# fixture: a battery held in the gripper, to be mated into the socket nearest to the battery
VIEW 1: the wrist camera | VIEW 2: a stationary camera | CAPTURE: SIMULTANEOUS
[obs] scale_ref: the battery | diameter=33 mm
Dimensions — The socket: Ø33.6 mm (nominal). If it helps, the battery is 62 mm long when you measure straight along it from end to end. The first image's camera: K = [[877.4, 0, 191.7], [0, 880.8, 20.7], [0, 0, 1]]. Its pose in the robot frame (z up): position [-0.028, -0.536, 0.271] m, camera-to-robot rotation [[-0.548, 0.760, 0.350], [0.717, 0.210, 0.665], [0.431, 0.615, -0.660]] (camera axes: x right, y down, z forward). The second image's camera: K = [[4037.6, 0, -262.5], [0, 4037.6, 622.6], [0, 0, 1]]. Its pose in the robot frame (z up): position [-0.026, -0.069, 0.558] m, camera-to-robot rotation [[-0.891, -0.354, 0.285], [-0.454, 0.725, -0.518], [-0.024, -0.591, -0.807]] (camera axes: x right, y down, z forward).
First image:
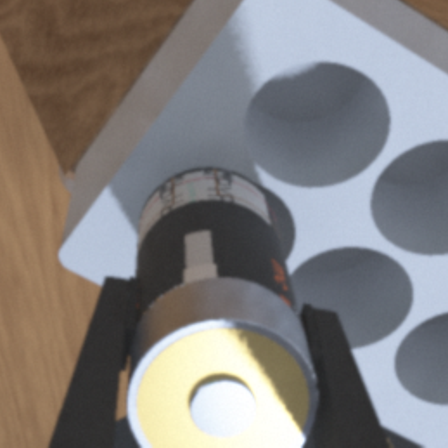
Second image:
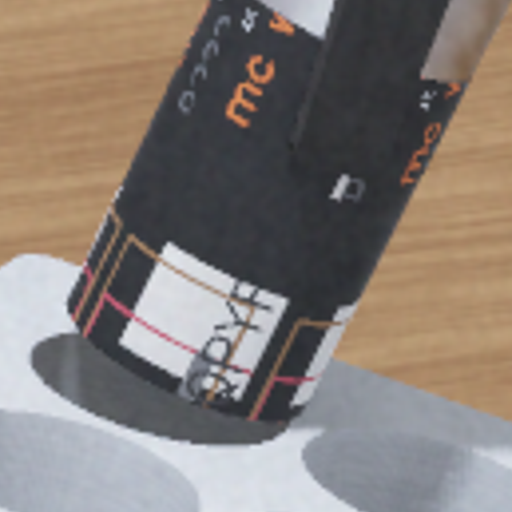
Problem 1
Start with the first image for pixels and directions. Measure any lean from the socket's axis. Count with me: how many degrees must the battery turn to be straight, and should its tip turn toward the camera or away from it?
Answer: 9.7 degrees, toward the camera.
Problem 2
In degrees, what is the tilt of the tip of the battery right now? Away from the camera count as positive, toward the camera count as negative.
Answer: +9.7°
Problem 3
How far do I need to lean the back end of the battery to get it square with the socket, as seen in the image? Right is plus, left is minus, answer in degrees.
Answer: -1.9°
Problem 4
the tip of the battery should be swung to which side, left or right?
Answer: right
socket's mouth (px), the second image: (159, 387)
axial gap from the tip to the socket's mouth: 3 mm
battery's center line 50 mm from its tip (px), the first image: (219, 363)
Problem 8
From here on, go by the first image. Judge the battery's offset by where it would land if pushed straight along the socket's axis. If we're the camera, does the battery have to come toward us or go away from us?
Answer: away from us
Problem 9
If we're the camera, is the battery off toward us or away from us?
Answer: toward us
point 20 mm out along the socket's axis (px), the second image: (201, 241)
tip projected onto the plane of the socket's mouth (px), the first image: (207, 223)
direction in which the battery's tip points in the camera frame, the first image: [-0.03, -0.26, 0.97]
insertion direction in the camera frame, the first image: [0.00, -0.42, 0.91]
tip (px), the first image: (207, 230)
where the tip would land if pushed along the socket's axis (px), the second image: (178, 376)
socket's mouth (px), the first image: (226, 235)
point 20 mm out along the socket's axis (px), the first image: (230, 293)
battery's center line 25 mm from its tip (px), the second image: (269, 182)
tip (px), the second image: (184, 356)
